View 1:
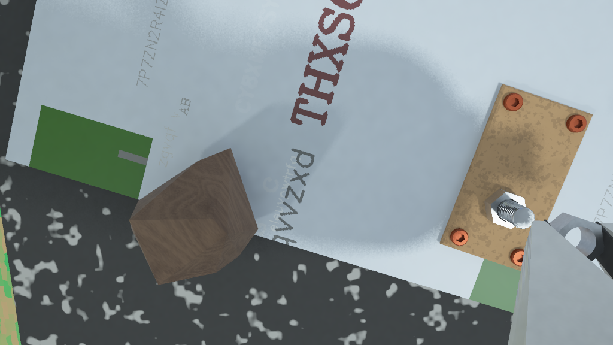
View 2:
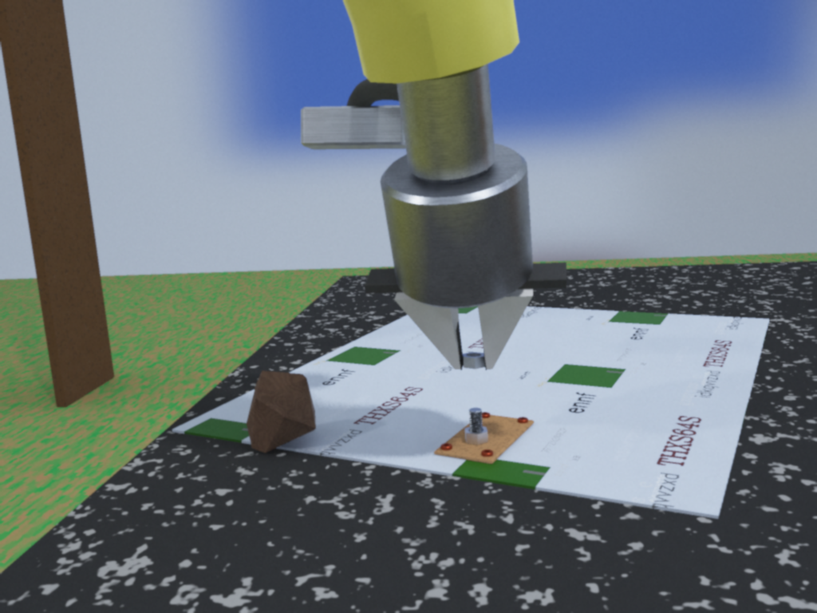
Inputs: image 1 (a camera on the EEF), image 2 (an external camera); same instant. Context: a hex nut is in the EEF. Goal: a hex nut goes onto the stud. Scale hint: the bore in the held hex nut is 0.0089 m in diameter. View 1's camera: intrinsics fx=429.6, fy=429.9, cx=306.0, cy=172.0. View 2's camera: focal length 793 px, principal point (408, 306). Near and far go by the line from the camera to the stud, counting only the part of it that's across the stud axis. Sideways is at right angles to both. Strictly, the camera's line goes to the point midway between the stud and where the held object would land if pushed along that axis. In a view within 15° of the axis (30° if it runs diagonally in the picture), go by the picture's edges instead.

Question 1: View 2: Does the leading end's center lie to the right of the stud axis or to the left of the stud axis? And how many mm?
Right, 0.2 mm

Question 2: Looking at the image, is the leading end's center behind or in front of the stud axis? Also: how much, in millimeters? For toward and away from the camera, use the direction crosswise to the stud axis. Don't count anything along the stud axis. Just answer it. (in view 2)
Behind, 1.2 mm

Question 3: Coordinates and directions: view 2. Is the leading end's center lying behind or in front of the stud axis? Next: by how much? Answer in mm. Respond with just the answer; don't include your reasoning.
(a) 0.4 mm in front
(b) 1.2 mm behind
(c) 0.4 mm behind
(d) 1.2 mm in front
b
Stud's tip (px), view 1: (523, 218)
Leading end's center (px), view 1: (565, 236)
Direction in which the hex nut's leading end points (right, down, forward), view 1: [0.02, -0.11, 0.99]
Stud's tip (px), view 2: (475, 409)
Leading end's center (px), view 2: (474, 366)
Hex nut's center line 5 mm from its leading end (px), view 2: (473, 357)
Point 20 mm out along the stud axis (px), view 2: (474, 377)
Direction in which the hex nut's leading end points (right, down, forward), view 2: [0.03, 0.98, 0.18]
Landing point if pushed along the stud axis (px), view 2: (475, 408)
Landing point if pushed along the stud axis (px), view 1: (524, 215)

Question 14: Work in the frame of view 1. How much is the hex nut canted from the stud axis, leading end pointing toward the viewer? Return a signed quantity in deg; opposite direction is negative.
0
